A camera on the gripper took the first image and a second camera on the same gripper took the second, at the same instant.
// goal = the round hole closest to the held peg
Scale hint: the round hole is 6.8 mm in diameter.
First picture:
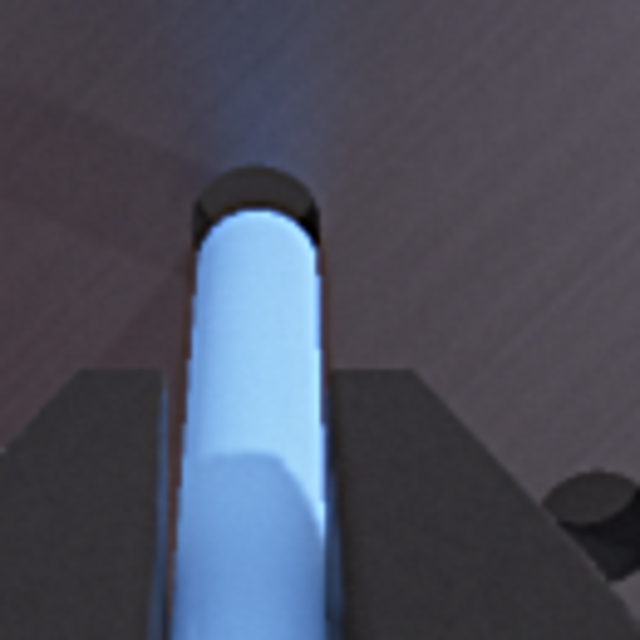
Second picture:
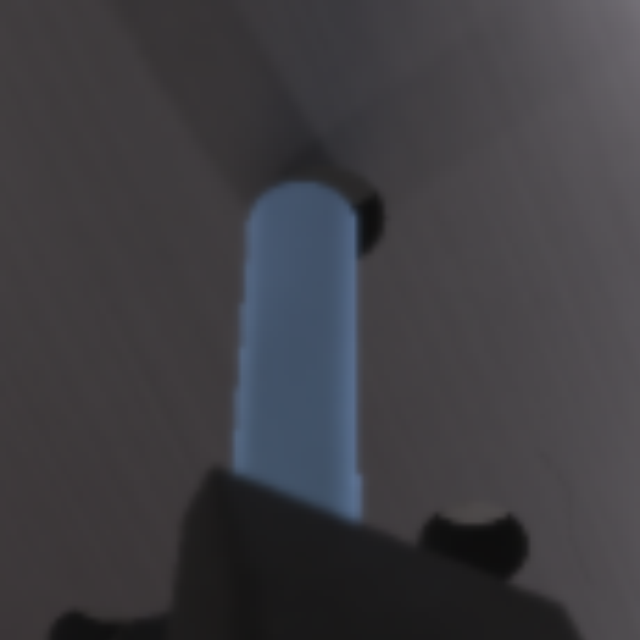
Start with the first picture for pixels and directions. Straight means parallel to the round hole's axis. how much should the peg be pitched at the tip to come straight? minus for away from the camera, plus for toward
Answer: +2°
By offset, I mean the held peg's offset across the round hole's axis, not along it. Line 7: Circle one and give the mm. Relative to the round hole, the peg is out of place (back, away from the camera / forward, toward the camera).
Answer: Back, away from the camera, 1.3 mm
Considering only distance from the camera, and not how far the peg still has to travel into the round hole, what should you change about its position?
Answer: Move it closer to the camera
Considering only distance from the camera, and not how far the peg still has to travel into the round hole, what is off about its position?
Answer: It is too far from the camera
